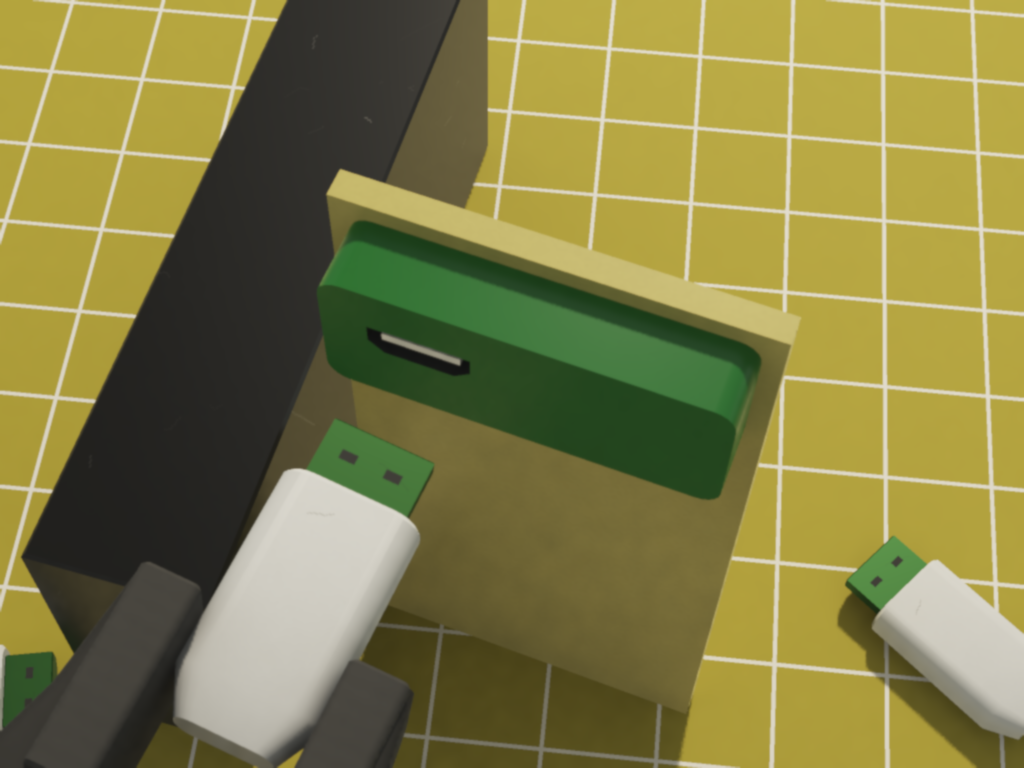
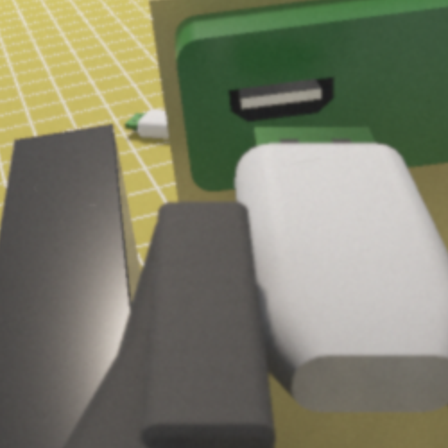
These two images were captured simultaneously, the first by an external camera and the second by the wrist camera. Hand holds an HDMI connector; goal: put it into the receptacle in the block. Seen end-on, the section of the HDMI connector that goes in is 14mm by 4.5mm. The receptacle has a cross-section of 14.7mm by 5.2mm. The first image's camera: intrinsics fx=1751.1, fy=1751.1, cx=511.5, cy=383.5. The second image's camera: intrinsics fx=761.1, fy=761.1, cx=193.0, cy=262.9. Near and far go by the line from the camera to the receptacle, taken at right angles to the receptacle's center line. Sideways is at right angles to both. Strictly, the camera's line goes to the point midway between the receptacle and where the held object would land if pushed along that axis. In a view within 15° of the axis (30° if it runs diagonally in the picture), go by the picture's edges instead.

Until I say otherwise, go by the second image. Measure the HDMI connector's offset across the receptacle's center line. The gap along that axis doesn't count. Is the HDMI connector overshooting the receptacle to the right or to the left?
right

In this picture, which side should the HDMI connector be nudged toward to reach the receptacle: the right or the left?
It should be nudged toward the left.

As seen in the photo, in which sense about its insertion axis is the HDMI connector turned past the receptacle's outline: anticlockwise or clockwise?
clockwise

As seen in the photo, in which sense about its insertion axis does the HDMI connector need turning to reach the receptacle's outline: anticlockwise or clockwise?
anticlockwise

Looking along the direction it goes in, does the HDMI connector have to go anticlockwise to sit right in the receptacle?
Yes

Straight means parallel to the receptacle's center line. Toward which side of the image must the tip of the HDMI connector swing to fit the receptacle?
Left

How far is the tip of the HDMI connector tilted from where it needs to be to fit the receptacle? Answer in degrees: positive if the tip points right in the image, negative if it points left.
+3°
